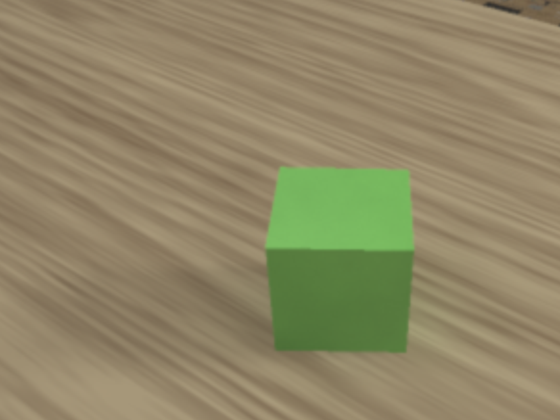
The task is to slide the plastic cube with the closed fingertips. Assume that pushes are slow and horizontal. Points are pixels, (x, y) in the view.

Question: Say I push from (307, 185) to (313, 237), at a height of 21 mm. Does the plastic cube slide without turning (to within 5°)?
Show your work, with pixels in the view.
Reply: In the view, it goes mostly down.
The center of mass is at (342, 259).
The push's line passes left of the center of mass.
Pushing down, left of the center of mass, turns it counterclockwise.
Answer: No.
